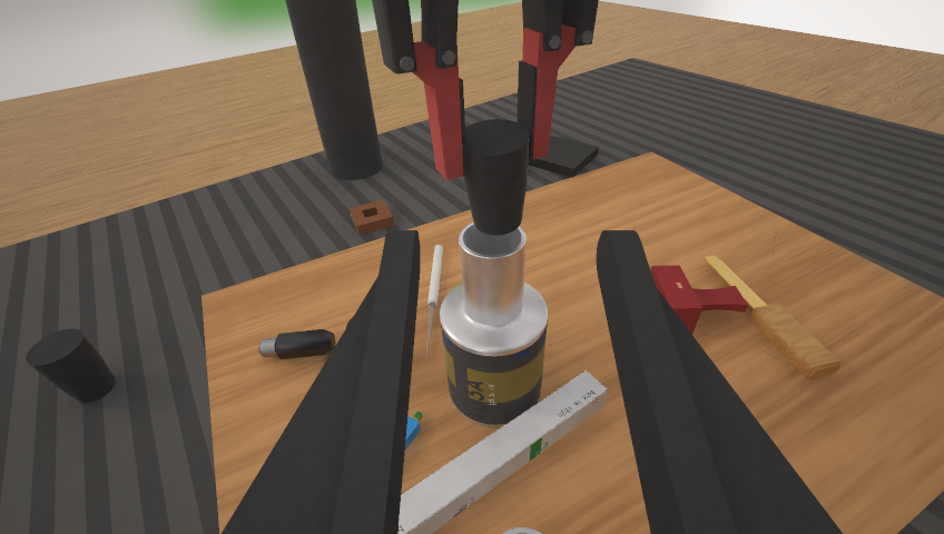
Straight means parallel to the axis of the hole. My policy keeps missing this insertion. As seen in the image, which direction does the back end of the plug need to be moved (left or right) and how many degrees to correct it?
Right, 2 degrees

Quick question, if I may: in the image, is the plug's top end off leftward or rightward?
It is off 2° leftward.

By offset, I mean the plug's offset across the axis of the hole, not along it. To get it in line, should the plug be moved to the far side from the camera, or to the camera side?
To the camera side, 5.5 mm.

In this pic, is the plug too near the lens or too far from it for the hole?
Too far

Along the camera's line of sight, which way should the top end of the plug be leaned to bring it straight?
Away from the camera

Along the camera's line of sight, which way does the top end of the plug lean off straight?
Toward the camera

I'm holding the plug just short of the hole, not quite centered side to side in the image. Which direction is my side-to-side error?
Rightward.

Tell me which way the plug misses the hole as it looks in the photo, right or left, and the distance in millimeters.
Right, 2.8 millimeters
